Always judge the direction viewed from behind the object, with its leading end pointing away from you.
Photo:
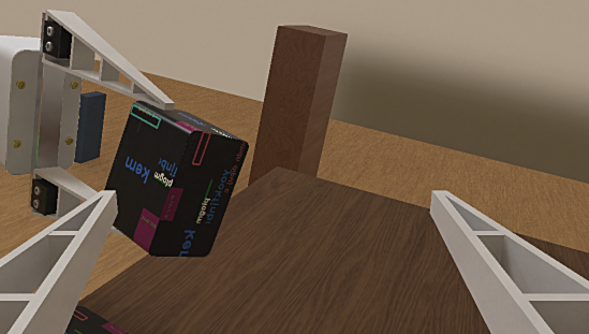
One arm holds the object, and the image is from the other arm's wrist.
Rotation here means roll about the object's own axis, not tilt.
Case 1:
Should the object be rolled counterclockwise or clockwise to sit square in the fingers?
clockwise
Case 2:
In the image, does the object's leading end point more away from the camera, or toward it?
toward
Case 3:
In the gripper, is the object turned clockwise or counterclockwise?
counterclockwise
